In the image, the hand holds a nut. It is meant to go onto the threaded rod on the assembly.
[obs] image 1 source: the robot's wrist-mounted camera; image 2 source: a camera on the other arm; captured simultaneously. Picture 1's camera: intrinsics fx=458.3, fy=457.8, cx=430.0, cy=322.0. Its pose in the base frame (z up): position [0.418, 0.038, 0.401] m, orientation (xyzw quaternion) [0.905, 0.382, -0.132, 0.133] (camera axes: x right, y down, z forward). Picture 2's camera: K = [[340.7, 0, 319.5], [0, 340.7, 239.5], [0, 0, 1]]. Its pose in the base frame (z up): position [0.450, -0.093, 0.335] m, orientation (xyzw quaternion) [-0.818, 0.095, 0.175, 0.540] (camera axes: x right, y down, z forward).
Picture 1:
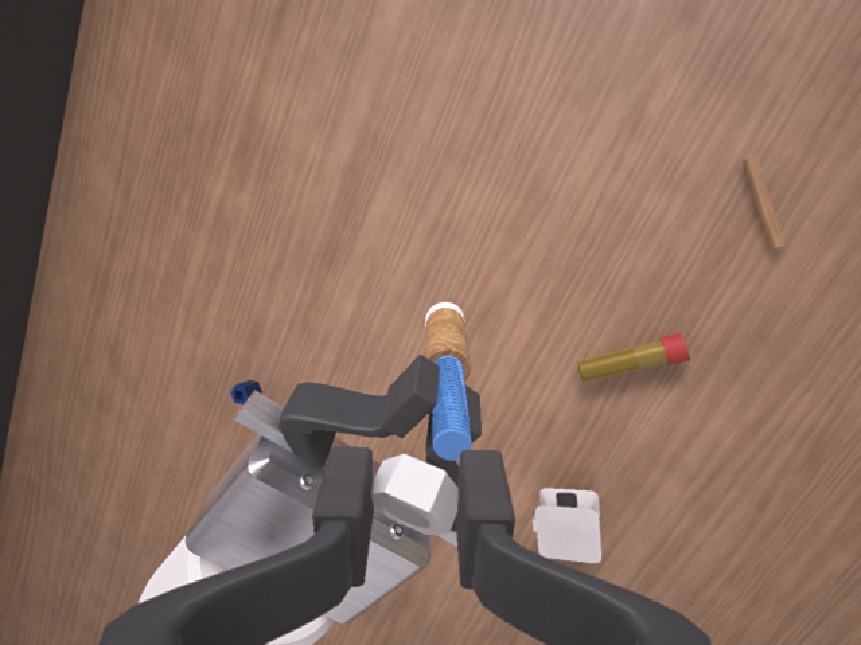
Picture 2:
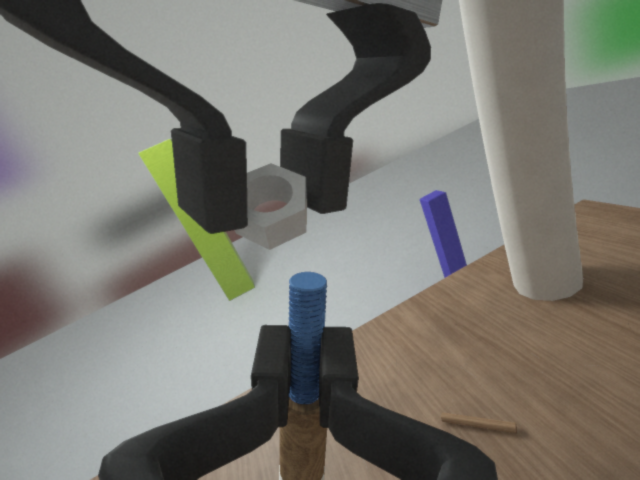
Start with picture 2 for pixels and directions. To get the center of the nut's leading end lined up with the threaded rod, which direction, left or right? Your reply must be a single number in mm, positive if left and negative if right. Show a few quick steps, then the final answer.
Leading end at (272, 217), threaded rod at (308, 279)
Gap along the axis ≈ 16.3 mm
Pushed straight on, it lands at (273, 278)
Its miss has a component of 34.8 px left
Scale that way ≈ 3.96 px/mm
Offset = 34.8 / 3.96 = 8.8 mm
=> -8.8

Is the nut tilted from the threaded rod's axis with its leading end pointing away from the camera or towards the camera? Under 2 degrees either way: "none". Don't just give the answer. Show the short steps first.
If it were straight, the nut would be seen about 71° from end-on
It's seen about 39° from end-on
Its back end leans 71 - 39 = 32° towards the camera, so its leading end points away from the camera
=> away
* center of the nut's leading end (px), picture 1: (422, 476)
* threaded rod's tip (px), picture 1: (452, 445)
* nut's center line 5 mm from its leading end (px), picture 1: (413, 498)
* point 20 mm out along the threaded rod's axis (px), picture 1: (455, 509)
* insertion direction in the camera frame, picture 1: [0.01, -0.42, 0.91]
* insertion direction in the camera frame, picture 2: [-0.04, 0.92, 0.38]
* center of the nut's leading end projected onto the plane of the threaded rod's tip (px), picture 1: (424, 428)

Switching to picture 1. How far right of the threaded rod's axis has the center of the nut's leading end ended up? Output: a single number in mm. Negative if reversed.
-6.8
